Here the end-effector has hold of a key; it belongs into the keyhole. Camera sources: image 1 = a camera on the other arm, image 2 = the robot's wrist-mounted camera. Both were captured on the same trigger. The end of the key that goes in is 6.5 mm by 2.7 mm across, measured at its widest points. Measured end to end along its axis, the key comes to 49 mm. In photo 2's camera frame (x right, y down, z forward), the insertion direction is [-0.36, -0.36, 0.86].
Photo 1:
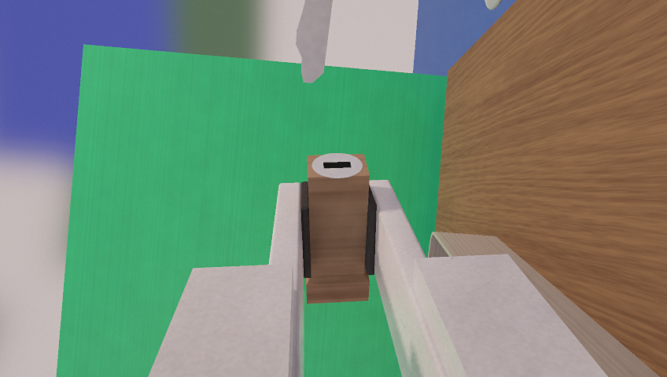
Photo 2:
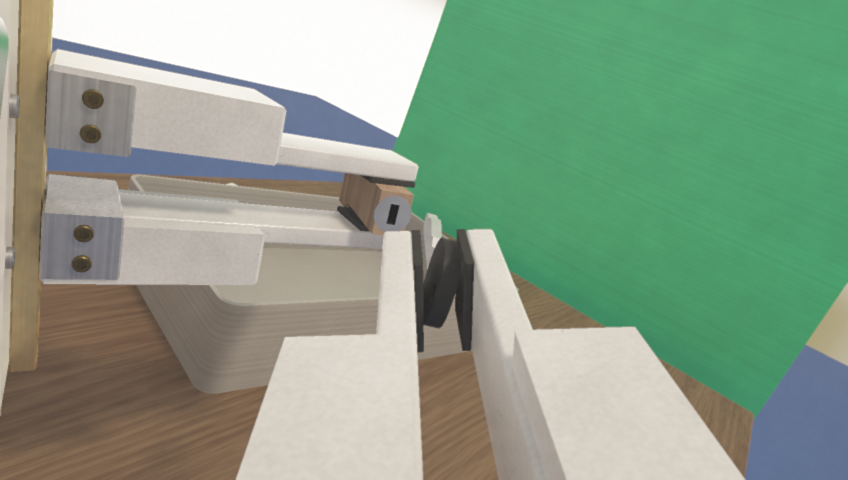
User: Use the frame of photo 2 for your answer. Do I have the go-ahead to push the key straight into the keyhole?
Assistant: Not yet. Tilt the key's rear end 18 degrees to the right, pivoting on its tip. Move the key 4.9 mm to the left and 5.4 mm toward the bottom of the picture. Then guide it straight in.
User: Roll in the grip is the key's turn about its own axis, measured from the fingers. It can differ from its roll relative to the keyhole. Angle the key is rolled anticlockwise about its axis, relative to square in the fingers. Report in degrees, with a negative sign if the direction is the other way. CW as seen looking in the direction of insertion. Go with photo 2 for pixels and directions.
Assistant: -17
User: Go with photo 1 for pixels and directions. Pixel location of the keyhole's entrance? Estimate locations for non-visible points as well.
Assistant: (337, 165)
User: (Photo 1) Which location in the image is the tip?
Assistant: (307, 79)
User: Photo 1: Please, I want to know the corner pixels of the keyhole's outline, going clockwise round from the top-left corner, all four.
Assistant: (323, 162), (350, 161), (351, 167), (323, 168)
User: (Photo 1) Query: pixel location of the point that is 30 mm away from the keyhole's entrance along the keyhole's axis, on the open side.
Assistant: (338, 39)
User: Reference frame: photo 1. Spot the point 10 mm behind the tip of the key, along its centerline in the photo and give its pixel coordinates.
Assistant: (311, 39)
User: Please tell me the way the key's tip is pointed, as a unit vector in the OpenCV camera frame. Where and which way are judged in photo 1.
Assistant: [-0.13, 0.63, 0.76]
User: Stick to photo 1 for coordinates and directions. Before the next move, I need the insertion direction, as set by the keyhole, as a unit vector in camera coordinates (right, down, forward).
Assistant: [-0.01, 0.83, 0.55]
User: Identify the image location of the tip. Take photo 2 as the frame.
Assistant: (430, 217)
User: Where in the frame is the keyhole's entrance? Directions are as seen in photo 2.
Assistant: (392, 214)
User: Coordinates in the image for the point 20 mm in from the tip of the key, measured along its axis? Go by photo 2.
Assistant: (434, 245)
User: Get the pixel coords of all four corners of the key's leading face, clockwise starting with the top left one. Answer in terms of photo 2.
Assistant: (427, 212), (436, 215), (434, 221), (425, 219)
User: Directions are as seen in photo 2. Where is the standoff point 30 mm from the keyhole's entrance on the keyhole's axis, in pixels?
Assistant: (425, 249)
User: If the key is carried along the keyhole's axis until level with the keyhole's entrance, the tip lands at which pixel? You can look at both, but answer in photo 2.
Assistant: (407, 196)
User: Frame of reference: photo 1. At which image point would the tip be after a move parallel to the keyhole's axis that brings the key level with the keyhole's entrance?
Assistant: (310, 159)
